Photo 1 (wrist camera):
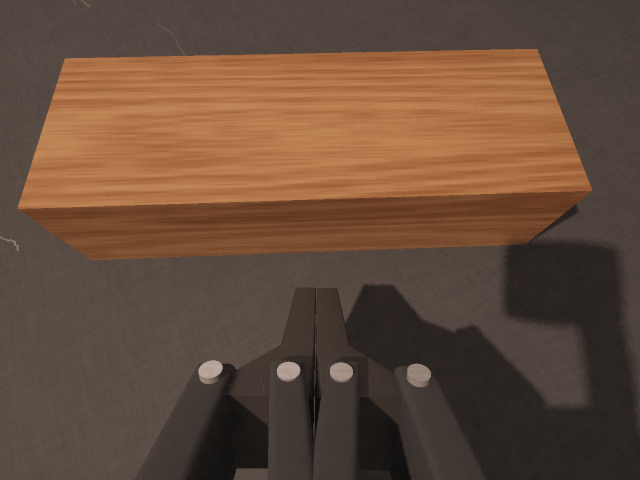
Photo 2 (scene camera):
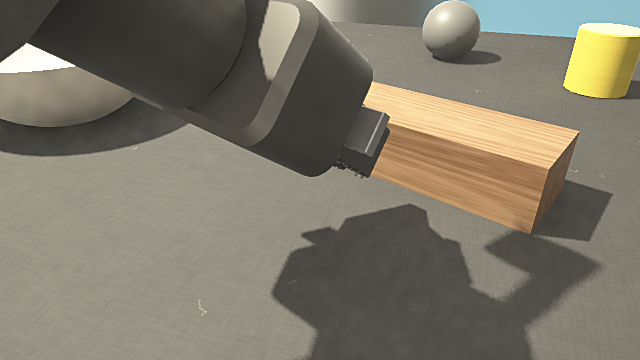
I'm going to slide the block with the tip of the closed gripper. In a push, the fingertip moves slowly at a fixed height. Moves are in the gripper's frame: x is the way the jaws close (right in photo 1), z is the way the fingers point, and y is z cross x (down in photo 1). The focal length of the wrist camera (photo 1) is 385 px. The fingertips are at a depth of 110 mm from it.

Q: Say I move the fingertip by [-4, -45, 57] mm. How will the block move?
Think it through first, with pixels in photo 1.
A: The push goes from [315, 320] to [308, 121].
In photo 1, it goes mostly up.
The center of mass is at [308, 156]. Projected to the push's height, it's at [308, 133].
The push's line passes through the center of mass.
Pushing up, through the center of mass, slides it with almost no turn.
Answer: It slides along with almost no turn.

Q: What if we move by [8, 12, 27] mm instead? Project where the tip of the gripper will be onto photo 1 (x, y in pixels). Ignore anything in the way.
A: [337, 298]

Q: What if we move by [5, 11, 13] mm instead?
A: [331, 321]
